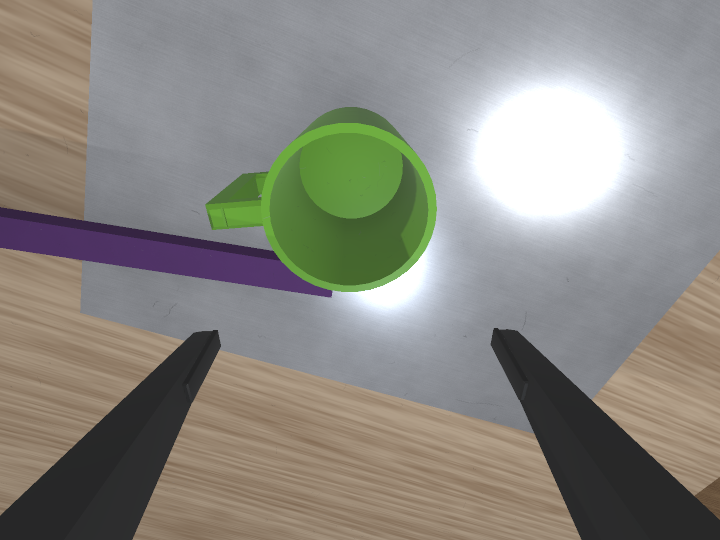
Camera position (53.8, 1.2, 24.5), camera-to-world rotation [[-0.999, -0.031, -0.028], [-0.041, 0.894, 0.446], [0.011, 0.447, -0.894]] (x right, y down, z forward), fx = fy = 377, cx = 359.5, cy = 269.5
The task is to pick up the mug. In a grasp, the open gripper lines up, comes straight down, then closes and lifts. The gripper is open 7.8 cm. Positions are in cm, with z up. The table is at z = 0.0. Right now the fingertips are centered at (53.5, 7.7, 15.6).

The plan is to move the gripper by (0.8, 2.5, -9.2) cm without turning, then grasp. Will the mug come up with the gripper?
No

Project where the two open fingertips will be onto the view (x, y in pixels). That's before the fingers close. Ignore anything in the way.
(265, 269) and (411, 268)

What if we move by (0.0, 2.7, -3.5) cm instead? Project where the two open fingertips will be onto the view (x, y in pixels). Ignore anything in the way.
(256, 339) and (450, 338)

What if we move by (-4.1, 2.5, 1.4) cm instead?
(359, 443) and (630, 440)

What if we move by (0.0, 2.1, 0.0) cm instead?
(229, 393) and (479, 391)

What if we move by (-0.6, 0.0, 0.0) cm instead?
(242, 338) and (513, 336)
